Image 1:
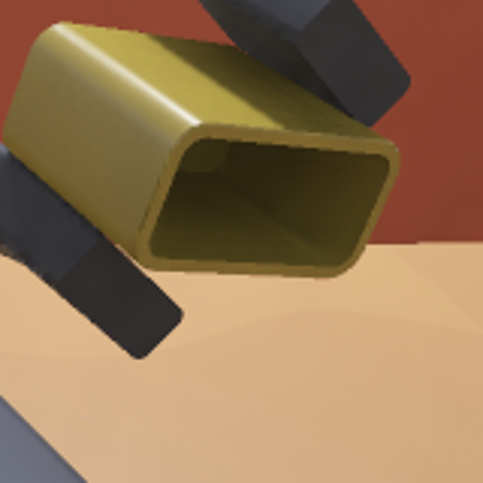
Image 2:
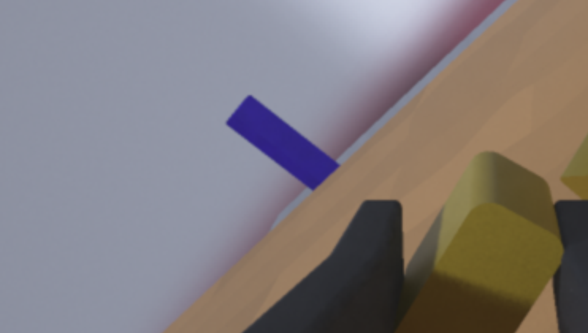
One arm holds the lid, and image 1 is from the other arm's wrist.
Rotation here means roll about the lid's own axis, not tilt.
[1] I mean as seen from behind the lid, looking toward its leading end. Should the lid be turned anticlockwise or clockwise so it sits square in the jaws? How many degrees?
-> anticlockwise, 31 degrees

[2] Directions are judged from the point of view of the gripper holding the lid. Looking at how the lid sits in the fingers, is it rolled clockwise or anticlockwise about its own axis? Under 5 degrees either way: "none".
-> clockwise

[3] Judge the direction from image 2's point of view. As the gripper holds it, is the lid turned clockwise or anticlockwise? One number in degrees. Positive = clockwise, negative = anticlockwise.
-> 31

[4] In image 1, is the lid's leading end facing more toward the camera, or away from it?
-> toward
